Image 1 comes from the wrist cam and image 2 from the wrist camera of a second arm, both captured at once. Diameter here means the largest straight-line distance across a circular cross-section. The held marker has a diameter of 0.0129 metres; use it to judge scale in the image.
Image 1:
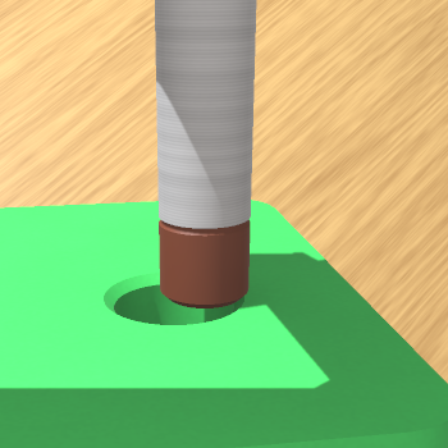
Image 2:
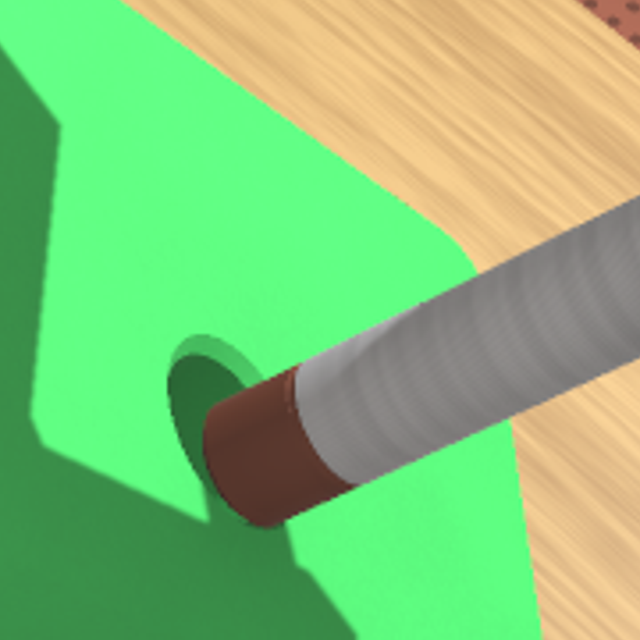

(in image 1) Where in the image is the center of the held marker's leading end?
(204, 294)
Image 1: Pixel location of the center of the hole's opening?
(174, 296)
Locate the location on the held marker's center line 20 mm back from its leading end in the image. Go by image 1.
(204, 157)
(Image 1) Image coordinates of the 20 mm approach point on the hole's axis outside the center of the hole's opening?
(173, 160)
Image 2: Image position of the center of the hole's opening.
(235, 431)
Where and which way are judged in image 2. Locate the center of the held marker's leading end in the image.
(238, 468)
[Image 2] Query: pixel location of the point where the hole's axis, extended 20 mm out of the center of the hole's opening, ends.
(401, 351)
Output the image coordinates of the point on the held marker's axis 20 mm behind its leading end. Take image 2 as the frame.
(406, 387)
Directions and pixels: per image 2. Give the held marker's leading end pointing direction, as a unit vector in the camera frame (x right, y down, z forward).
[-0.74, 0.42, 0.52]
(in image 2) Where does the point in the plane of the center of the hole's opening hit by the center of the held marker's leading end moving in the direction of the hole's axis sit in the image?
(236, 469)
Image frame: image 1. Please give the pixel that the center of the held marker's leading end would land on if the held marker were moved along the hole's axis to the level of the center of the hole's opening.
(204, 295)
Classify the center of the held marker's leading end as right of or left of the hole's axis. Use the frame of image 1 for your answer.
Right
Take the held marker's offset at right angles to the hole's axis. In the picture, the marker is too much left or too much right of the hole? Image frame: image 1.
Too much right
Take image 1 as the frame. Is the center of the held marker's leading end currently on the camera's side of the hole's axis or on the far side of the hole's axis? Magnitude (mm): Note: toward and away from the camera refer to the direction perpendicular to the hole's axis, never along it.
0 mm
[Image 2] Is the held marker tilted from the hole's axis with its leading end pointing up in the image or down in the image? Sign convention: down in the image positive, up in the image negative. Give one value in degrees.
0
